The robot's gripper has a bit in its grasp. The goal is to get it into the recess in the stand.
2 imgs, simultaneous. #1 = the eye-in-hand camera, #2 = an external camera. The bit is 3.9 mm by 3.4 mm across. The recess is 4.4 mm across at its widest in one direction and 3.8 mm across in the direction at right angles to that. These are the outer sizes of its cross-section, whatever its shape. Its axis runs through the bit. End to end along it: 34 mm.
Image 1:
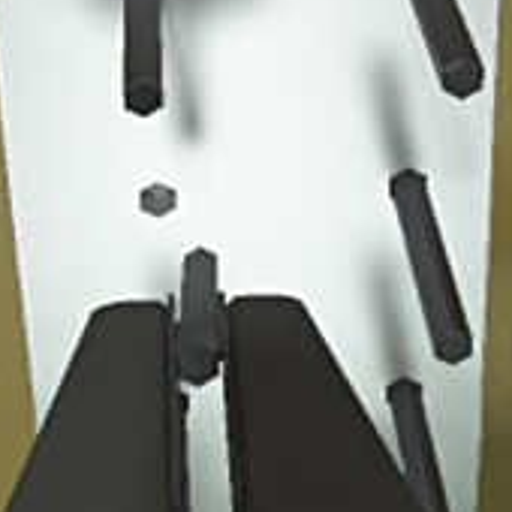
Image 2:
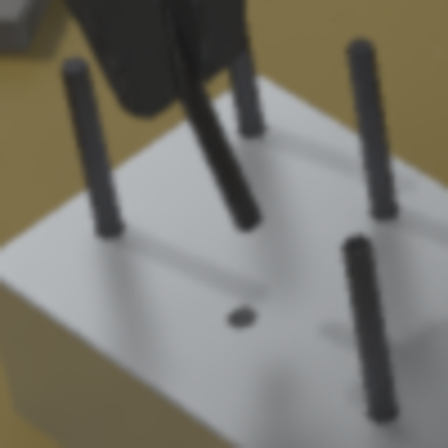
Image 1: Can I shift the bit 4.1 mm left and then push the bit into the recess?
Not yet. Tilt the bit's back end 19° farther from the camera, pivoting on its leading end. Then make that move, and guide it straight in.
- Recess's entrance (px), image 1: [157, 200]
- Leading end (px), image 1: [201, 263]
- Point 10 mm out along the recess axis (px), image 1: [158, 250]
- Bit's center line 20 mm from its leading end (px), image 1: [199, 317]
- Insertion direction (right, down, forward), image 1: [0.04, -0.49, 0.87]
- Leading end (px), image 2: [250, 226]
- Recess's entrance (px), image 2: [241, 317]
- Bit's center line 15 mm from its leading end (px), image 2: [208, 130]
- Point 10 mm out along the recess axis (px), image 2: [231, 262]
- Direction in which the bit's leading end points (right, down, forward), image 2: [0.32, 0.85, 0.42]
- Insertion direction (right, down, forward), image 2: [0.07, 0.78, 0.62]
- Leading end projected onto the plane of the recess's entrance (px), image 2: [264, 299]
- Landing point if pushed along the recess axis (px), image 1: [196, 196]
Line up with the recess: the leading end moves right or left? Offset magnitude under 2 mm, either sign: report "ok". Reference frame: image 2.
Left
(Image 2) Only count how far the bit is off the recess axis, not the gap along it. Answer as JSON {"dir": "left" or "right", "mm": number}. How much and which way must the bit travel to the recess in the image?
{"dir": "left", "mm": 3.3}
